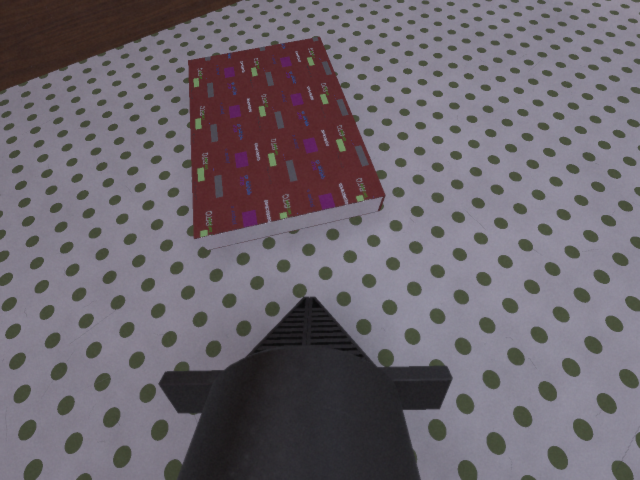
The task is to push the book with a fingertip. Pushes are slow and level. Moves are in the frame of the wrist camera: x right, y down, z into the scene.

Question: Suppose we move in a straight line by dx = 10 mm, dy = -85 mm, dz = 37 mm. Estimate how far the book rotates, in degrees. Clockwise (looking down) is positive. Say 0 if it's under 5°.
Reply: -10

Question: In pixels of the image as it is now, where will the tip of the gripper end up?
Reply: (325, 179)

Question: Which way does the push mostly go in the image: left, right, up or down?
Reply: up

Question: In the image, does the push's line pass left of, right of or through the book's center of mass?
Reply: Right of it
